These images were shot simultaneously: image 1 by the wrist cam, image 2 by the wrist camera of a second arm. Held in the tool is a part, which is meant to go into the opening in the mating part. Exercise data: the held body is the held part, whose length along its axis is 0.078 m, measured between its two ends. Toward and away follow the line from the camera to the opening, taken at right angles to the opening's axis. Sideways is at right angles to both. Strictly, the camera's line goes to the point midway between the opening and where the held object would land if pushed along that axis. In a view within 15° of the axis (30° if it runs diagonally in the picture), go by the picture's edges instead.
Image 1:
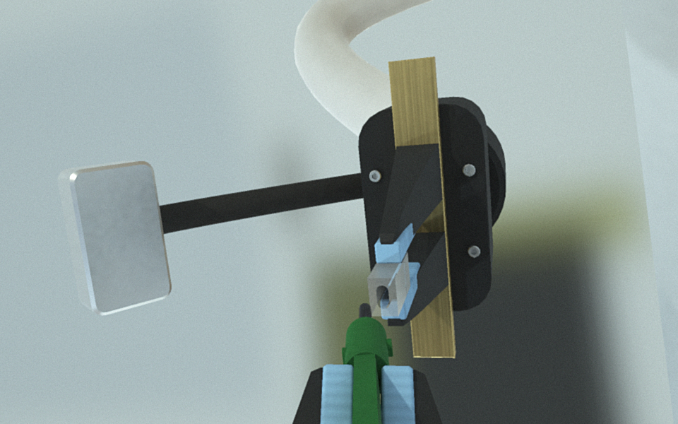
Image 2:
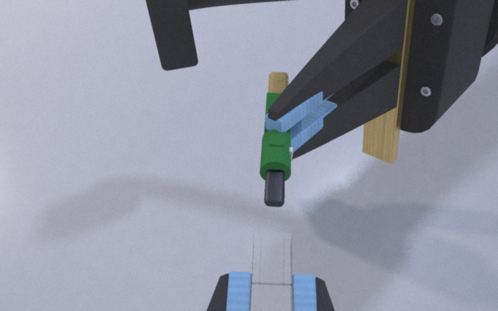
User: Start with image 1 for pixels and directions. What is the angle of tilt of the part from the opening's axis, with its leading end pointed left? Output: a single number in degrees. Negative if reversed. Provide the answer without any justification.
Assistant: 11
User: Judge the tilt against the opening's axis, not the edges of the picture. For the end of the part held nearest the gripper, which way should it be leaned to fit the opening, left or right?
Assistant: left
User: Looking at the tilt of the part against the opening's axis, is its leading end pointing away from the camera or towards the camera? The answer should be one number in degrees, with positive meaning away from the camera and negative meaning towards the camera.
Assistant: 5
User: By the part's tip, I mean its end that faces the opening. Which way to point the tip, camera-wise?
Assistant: Toward the camera.
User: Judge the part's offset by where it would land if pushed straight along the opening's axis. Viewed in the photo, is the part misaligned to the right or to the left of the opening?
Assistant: Left
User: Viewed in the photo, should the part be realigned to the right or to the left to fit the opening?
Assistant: Right
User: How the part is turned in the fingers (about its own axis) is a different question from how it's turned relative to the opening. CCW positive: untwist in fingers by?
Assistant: -8°
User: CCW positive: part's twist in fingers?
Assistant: +8°
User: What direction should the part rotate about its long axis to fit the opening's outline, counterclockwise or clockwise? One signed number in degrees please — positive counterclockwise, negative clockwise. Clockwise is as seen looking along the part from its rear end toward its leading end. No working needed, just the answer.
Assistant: -1
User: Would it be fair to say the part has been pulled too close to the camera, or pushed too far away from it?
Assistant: pushed
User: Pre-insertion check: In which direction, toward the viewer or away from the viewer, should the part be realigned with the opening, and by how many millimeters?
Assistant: Toward the viewer, 1.5 mm
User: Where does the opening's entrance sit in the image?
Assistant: (382, 297)
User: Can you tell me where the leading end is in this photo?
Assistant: (365, 313)
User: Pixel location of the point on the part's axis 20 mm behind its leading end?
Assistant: (366, 348)
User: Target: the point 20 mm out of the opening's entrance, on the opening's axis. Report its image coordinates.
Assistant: (367, 327)
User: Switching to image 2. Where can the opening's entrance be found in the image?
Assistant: (272, 238)
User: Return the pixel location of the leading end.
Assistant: (274, 203)
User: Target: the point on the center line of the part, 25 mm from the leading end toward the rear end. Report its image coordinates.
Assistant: (276, 152)
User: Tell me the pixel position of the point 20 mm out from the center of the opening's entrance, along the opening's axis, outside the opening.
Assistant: (273, 182)
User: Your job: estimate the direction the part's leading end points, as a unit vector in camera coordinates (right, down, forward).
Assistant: [-0.07, 0.63, -0.77]
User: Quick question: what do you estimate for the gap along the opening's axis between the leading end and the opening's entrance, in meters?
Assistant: 0.0104
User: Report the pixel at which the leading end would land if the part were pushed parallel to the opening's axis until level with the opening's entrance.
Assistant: (273, 234)
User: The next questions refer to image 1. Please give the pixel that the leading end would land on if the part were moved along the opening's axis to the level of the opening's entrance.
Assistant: (373, 298)
